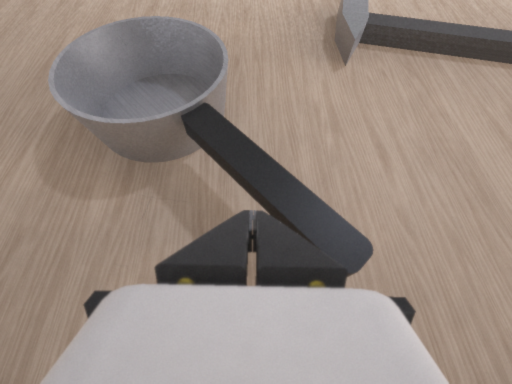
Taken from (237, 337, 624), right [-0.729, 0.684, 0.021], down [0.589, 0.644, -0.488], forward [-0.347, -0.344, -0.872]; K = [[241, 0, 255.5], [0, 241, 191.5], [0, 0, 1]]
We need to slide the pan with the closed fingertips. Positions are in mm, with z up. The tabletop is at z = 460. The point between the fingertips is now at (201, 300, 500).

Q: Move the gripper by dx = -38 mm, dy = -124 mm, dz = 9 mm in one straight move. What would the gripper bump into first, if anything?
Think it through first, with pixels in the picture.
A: Path of the gripper's tip: (252, 220) to (178, 71)
Height above the table: 40 mm to 48 mm
After 19 mm, a finger hits the pan at (247, 181).
Answer: The pan

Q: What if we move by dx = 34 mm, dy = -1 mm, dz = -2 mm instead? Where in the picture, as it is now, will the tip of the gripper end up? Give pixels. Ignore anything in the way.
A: (202, 261)
